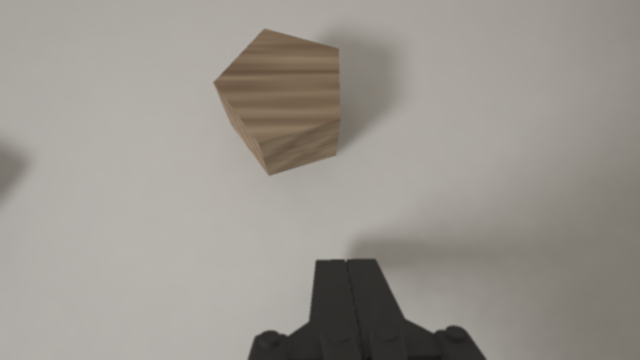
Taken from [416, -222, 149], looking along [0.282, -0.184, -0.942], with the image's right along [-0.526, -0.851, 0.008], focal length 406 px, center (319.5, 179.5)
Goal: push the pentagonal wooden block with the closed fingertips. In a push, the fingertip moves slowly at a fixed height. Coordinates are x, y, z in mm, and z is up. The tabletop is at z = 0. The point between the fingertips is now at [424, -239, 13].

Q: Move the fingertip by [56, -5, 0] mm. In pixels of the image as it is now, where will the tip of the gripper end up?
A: [274, 135]

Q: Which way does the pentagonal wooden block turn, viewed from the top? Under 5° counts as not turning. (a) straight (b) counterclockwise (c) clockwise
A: c

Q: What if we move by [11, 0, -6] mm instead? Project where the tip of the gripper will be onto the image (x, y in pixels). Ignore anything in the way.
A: [327, 248]
